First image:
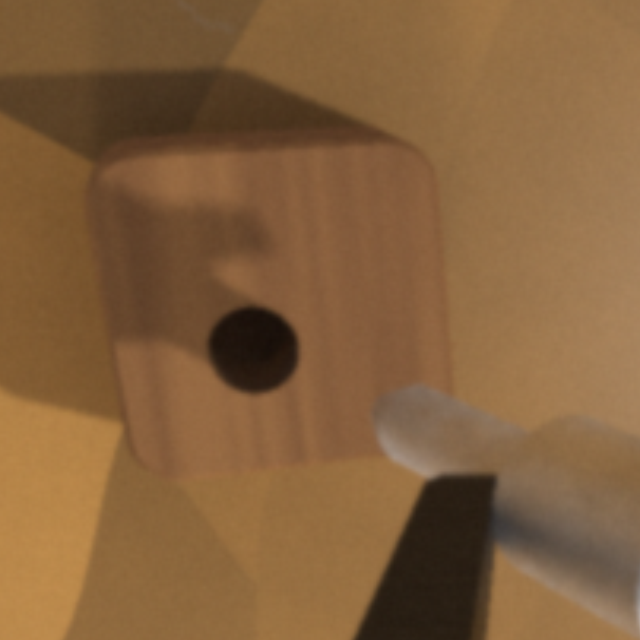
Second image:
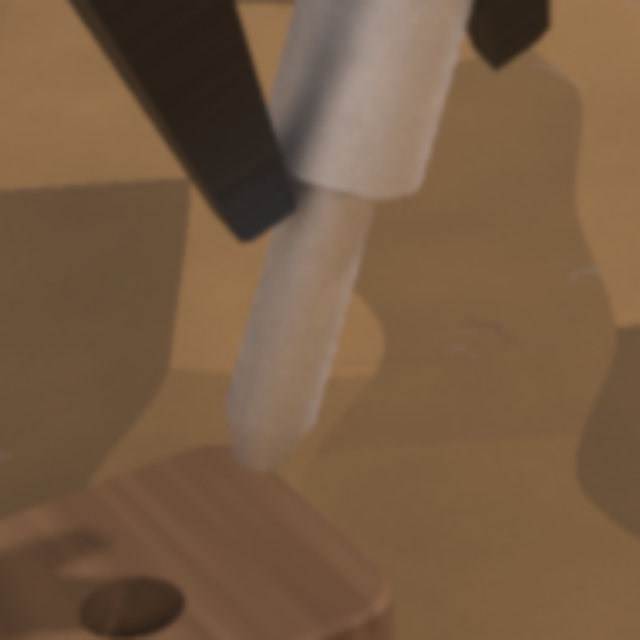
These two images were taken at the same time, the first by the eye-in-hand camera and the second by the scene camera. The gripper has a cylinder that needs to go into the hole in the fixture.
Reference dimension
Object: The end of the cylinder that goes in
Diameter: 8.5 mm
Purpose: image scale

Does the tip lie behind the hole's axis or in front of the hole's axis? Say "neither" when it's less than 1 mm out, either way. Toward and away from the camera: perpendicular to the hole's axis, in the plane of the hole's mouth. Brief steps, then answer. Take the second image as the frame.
The second image: tip at (256, 460), hole at (132, 607)
The first image: tip at (388, 412), hole at (254, 350)
Let g be the gap along the axis, d the offset away from the second image's camera, and s the offset to the right in the second image
s ≈ 13.5 mm
In the second image it looks 11.6 mm out along the axis: 0.82 g + 0.57 d - 0.02 s = 11.6
In the first image it looks 9.5 mm out along the axis: 0.23 g - 0.84 d + 0.49 s = 9.5
Solving: g = 14.2 mm, d = 0.4 mm
So: neither
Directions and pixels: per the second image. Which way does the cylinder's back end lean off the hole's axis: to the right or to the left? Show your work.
Tip at (256, 460)
30 mm back along its center line: (337, 169)
If it were straight, that would be at (223, 180)
The difference has a component of 116.1 px to the right
At about 10.99 px/mm, that's 116.1 / 10.99 = 10.6 mm
Its back end leans asin(10.6 / 30) = 21° that way, so its tip points to the left
So: Right
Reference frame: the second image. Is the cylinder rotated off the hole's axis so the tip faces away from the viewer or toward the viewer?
Toward
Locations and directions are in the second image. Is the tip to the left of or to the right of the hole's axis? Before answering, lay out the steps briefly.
Tip at (256, 460), hole at (132, 607)
Gap along the axis ≈ 14.2 mm
Pushed straight in, it lands at (271, 584)
Its miss has a component of 141.1 px to the right
Scale that way ≈ 10.45 px/mm
Offset = 141.1 / 10.45 = 13.5 mm
So: Right
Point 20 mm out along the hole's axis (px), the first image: (266, 396)
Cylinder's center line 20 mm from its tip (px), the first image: (494, 463)
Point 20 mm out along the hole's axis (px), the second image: (106, 431)
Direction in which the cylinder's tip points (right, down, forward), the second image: [-0.27, 0.93, 0.27]
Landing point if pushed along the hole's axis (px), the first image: (369, 379)
